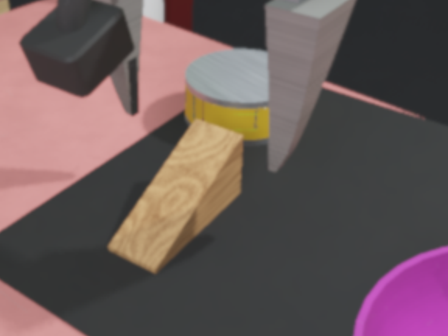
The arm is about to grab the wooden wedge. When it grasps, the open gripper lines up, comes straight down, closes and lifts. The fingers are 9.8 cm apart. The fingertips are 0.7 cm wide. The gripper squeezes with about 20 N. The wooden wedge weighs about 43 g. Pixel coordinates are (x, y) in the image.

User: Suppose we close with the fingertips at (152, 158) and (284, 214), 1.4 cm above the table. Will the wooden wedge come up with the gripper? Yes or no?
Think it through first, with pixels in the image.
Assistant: Way in: clear.
The fingers overlap it by 2.5 cm from their tips.
Width at the pads: 3.4 cm
Once gripped, the pads press on it head-on.
Weight: about 43 g
Center of mass: (190, 189), 1.5 cm horizontally from the middle of where it's gripped
The pads can hold that.
Answer: Yes
